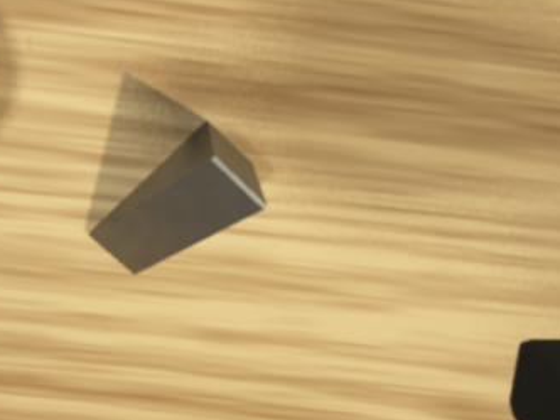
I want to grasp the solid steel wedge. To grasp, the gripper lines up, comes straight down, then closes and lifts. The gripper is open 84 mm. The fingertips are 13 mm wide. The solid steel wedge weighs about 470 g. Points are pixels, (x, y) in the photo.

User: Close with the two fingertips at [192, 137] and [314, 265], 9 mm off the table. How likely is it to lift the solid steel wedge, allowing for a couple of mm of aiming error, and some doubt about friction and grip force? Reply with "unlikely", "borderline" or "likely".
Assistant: borderline
